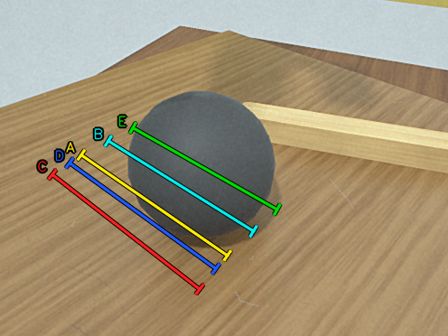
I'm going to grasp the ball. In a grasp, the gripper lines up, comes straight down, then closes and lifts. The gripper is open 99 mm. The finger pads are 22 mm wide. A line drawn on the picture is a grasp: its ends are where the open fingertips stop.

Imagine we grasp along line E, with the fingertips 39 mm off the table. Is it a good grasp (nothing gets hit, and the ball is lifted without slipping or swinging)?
Yes
